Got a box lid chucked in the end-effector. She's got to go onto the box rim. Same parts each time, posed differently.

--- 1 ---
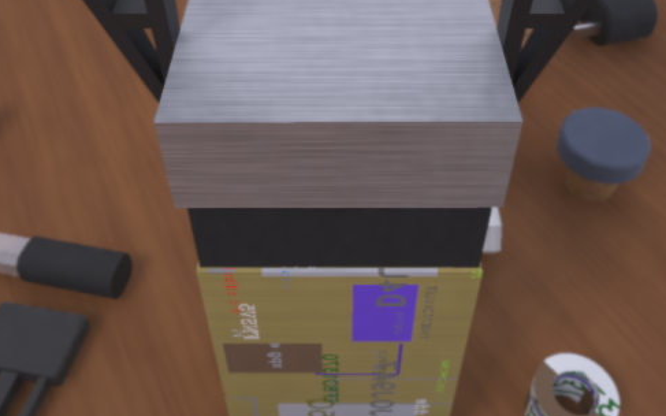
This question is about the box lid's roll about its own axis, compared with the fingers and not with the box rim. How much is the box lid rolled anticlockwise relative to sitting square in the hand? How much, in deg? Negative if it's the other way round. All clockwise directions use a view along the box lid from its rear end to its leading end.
0.0

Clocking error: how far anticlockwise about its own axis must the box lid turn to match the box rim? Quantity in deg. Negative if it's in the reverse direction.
0.0

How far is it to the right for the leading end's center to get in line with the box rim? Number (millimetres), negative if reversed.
0

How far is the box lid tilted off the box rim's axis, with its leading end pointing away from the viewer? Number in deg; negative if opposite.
0.0

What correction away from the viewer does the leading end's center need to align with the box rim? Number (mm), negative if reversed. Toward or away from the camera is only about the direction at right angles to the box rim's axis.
0
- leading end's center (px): [338, 124]

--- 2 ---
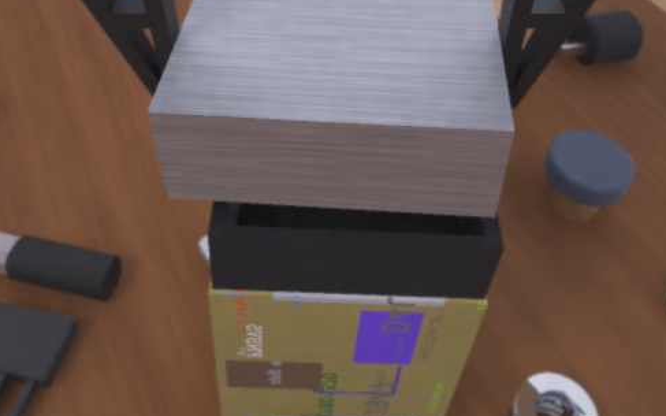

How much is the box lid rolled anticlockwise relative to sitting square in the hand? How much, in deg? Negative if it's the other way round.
-4.3

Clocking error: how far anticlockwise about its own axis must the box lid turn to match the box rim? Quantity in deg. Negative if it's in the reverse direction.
4.3

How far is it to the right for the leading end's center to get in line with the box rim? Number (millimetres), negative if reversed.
4

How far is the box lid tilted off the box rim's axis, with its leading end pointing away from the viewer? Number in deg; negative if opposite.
-0.6

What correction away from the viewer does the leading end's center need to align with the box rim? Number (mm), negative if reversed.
-2
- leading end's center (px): [338, 124]

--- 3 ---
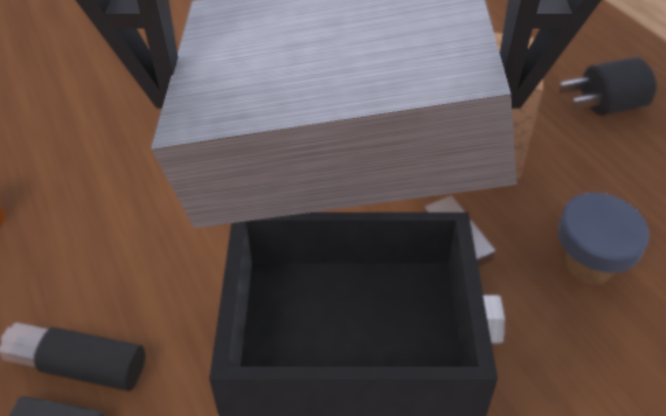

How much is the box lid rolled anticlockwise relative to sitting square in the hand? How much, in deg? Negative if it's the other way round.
0.0

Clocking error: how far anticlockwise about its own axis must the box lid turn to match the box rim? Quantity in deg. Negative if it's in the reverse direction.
0.0

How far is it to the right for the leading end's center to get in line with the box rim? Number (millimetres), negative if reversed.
1

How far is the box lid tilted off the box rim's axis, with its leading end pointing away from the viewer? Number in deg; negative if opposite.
-0.2

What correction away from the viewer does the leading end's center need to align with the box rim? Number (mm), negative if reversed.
-18
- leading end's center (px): [349, 123]

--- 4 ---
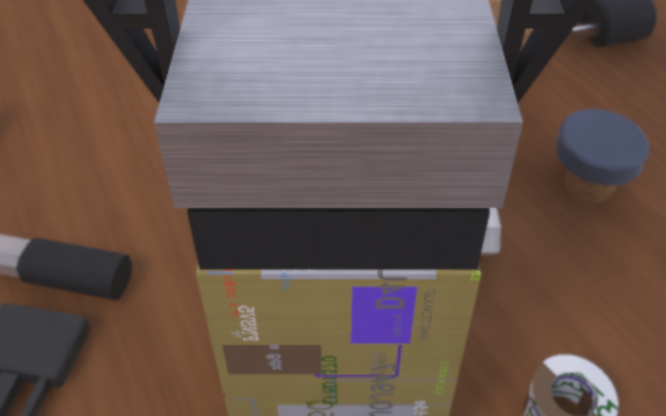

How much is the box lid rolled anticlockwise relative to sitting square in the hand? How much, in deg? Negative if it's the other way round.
0.0

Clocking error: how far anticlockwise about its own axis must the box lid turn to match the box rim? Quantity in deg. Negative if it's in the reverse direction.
0.0

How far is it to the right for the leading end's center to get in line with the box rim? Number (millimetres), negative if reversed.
0

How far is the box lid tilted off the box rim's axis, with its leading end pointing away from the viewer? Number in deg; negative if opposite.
0.2

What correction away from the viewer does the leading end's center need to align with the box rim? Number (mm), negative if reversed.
0
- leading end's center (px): [338, 124]

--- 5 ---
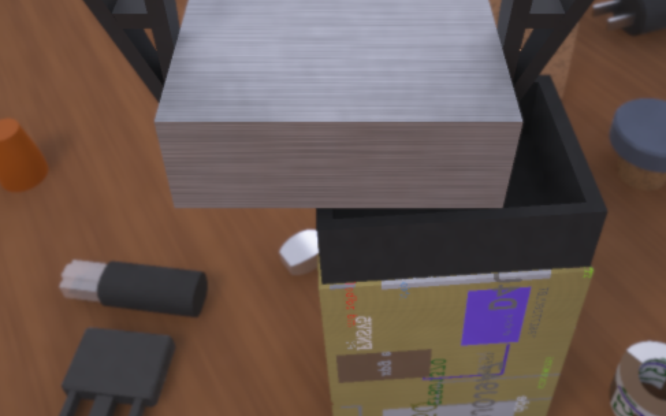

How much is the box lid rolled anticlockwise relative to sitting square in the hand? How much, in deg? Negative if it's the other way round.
0.0

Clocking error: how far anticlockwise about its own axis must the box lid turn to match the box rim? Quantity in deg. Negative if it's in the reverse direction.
2.7

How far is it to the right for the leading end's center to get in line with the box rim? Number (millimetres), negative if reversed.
23

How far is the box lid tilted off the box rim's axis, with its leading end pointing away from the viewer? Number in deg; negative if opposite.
-0.3

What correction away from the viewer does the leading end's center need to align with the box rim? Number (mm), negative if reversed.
3
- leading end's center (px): [338, 124]

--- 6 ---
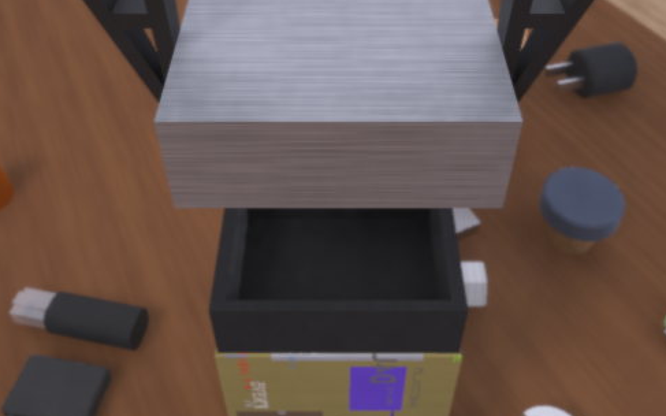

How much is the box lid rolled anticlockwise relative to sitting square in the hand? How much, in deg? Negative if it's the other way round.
0.0

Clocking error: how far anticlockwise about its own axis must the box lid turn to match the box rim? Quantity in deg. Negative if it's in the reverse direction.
0.0

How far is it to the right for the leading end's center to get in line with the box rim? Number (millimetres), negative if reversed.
0

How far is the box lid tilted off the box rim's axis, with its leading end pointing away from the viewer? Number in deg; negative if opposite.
0.0

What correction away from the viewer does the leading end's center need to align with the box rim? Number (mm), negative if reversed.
0
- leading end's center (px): [338, 124]

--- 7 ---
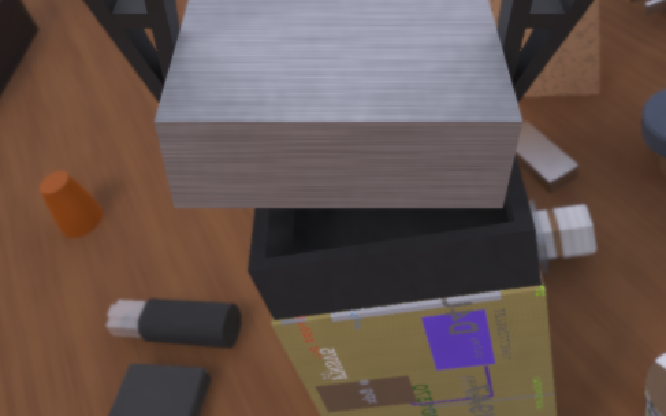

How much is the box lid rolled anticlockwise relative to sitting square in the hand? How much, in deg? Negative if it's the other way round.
0.0

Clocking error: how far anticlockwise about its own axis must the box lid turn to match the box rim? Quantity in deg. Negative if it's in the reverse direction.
0.0

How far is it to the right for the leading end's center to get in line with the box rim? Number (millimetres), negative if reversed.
6

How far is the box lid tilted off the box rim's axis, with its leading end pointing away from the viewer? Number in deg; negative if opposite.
3.5

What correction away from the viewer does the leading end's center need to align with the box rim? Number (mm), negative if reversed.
-3
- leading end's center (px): [338, 124]

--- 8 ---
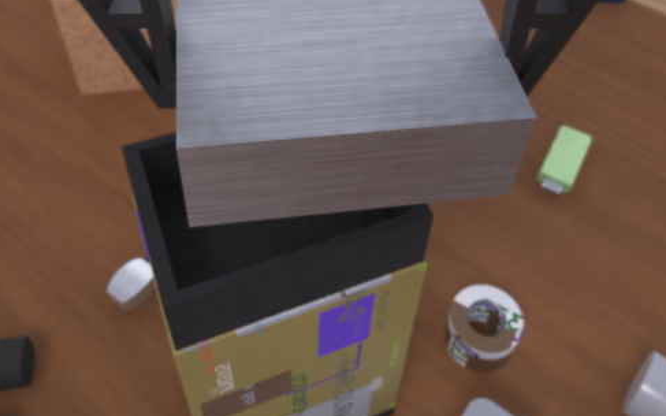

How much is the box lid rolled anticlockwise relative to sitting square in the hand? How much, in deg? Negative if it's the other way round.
9.1

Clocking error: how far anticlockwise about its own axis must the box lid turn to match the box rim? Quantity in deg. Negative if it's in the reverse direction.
13.3

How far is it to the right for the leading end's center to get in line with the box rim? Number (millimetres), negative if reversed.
-14

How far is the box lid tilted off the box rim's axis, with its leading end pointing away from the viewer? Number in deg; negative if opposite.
-0.6

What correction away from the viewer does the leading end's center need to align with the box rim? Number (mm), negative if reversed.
-4
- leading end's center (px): [335, 122]
